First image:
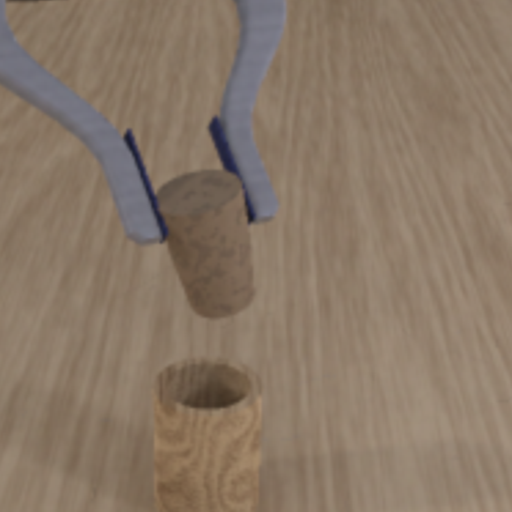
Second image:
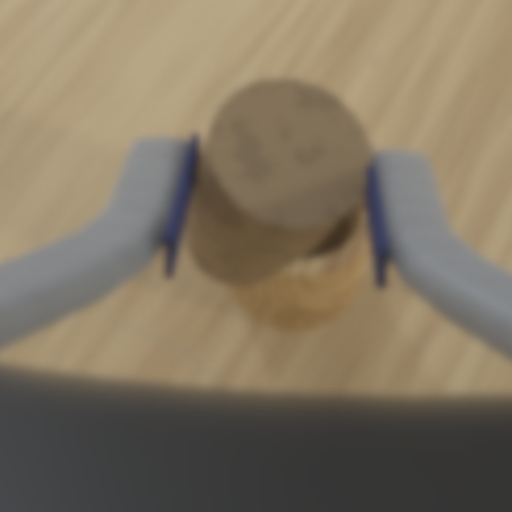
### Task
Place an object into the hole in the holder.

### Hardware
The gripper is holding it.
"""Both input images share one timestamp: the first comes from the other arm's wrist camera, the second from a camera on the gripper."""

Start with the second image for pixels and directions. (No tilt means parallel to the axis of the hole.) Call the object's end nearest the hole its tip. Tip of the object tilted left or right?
Left
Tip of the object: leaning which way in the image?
Left
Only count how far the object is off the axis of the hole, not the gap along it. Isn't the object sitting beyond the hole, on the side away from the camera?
No
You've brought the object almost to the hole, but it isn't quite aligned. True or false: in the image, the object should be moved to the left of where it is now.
False
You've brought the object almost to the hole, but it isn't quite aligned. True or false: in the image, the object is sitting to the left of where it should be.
True
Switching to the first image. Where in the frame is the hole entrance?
(208, 385)
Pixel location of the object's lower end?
(222, 299)
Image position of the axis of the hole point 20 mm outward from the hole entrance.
(208, 298)
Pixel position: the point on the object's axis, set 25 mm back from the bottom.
(198, 195)
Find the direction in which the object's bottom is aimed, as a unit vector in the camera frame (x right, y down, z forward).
[0.15, 0.81, 0.57]
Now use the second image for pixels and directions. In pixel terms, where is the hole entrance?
(302, 203)
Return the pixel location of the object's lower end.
(237, 236)
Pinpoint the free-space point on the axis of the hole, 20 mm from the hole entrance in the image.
(310, 139)
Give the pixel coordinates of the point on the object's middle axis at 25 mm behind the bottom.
(289, 154)
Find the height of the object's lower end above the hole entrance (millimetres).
12.6 mm
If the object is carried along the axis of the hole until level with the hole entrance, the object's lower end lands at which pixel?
(238, 270)
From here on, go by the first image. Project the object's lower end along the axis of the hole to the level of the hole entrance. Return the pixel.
(221, 351)
